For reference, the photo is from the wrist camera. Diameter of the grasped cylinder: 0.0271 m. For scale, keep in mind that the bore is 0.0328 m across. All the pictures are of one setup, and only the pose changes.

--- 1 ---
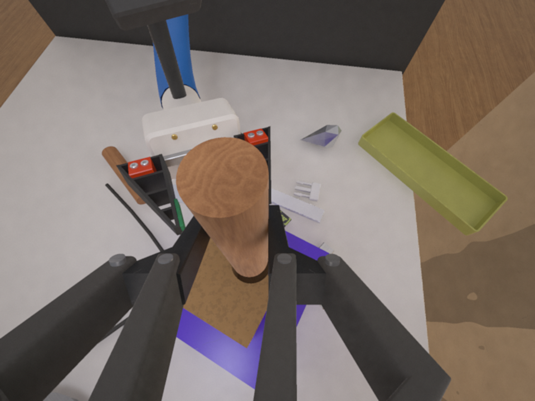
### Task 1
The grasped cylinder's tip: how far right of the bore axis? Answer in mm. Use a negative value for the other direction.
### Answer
0

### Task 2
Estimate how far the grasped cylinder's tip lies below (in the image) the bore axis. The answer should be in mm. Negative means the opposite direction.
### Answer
0

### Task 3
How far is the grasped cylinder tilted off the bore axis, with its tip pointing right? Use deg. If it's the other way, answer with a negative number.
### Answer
0

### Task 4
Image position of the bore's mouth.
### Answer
(251, 262)

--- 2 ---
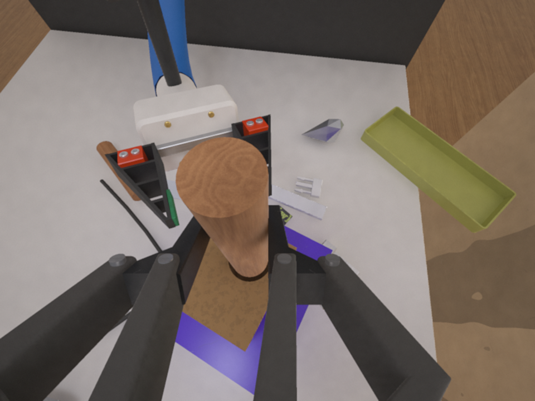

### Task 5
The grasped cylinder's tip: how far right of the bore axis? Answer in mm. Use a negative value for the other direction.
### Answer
0

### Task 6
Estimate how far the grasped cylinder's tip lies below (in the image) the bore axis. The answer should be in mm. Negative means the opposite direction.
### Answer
0

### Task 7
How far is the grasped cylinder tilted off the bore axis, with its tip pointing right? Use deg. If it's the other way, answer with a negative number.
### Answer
0

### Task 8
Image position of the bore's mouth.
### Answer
(250, 259)

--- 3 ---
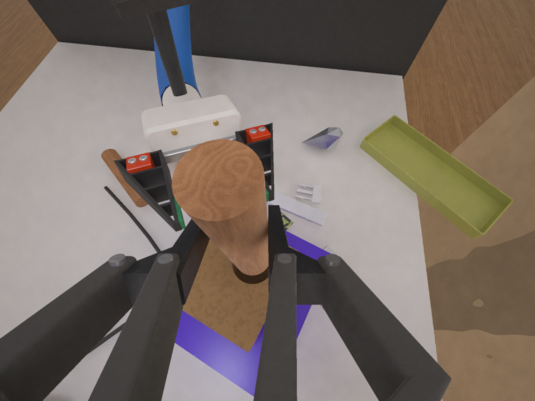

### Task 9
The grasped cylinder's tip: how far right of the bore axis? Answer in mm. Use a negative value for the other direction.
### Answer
0

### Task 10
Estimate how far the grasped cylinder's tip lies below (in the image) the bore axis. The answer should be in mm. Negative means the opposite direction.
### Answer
-2

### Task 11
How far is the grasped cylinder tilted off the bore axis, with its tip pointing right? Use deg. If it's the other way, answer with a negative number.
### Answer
2

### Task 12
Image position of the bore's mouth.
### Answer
(253, 262)

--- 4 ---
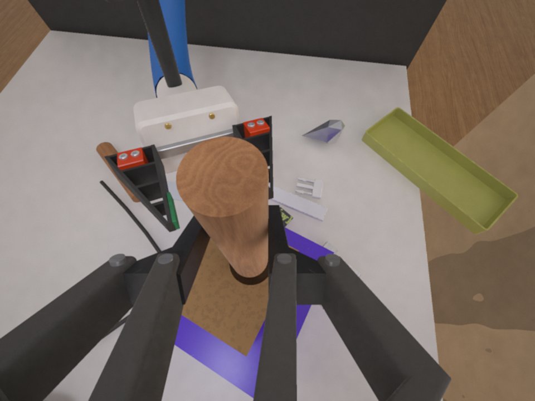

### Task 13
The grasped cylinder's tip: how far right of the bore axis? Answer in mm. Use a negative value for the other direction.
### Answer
-1

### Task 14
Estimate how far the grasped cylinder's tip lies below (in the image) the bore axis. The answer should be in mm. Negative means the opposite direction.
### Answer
-2

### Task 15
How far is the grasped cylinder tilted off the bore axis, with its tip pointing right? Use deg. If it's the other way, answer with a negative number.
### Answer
0

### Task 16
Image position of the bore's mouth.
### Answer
(251, 262)
